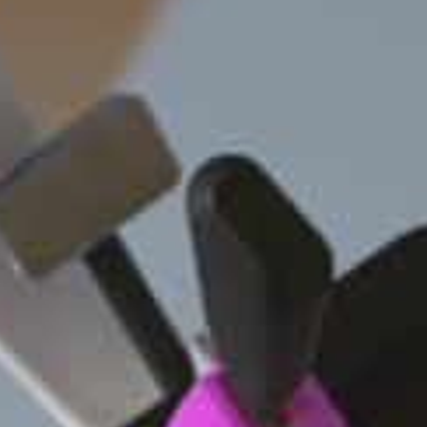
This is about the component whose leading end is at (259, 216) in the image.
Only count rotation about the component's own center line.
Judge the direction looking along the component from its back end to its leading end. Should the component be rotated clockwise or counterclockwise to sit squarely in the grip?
counterclockwise
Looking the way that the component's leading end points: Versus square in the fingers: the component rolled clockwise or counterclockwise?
clockwise
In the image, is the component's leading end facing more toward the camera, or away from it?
toward
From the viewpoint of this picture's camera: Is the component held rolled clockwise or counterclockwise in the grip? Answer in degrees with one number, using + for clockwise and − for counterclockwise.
-7
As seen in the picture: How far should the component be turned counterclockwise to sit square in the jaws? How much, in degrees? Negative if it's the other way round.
-7
